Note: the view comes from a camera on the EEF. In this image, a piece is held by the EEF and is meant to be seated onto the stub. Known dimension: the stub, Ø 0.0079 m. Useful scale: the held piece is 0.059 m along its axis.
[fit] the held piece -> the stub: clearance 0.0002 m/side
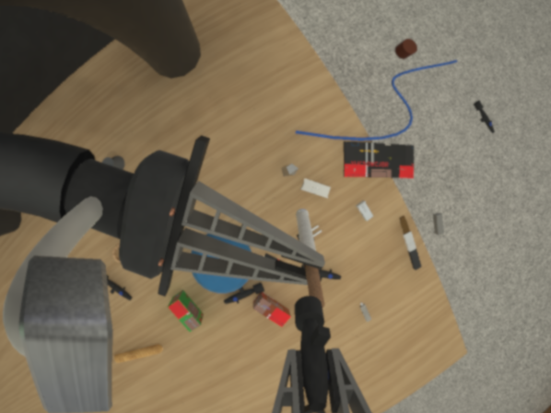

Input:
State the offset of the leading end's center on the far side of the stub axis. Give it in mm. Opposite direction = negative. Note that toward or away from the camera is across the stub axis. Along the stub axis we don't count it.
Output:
-9

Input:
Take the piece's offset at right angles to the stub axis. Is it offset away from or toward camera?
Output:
Toward

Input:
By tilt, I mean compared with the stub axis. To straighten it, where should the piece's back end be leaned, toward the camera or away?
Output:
It should be leaned away from the camera.

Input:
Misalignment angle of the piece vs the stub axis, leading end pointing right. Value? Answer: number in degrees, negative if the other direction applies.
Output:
1
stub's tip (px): (317, 304)
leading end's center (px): (308, 306)
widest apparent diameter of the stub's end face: 14 px
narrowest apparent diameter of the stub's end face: 11 px
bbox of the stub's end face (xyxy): [310, 299, 324, 310]
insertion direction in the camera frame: [0.00, -0.46, 0.89]
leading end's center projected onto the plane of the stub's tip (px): (306, 293)
